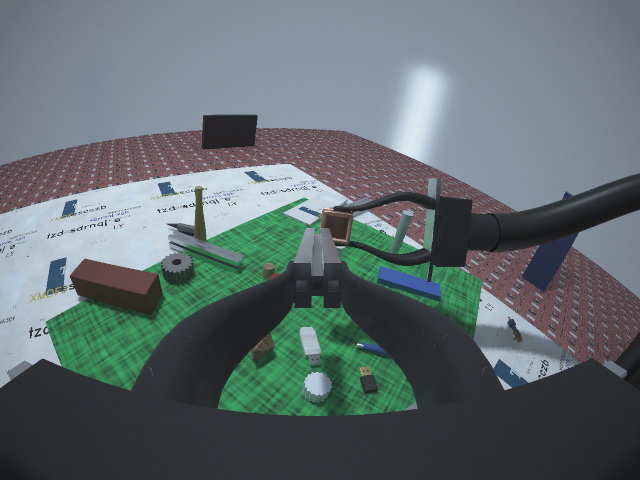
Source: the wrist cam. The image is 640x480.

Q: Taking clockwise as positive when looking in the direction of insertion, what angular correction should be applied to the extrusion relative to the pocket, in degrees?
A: 8°
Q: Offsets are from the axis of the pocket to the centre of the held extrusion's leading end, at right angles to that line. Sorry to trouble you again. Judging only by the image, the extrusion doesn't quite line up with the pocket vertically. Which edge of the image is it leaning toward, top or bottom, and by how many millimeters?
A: Bottom, 8 mm
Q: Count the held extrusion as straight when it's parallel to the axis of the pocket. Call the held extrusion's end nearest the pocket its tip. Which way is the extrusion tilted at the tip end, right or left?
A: Left
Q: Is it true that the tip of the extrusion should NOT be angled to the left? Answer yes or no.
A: yes
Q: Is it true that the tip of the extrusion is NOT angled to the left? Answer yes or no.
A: no
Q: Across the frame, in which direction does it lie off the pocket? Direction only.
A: left
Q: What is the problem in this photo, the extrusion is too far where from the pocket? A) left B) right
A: A
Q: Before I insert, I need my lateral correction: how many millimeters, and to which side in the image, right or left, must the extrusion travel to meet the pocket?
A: 17 mm, right
